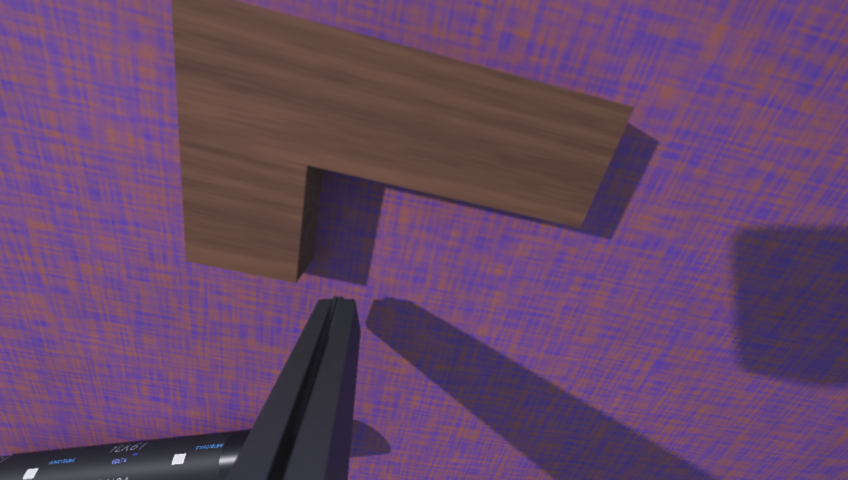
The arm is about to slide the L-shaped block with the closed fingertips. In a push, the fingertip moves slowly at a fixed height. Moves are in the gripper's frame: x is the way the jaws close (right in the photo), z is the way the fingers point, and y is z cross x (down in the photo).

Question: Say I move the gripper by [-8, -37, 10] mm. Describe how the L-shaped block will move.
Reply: It slides, and turns clockwise by about 15° (seen from above).

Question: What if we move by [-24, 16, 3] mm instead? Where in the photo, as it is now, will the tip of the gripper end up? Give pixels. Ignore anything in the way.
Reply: [276, 336]

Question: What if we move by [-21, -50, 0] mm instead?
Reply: [198, 145]

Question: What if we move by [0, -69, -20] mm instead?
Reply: [217, 50]

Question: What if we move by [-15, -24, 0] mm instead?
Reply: [266, 246]

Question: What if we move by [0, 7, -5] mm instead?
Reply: [341, 343]
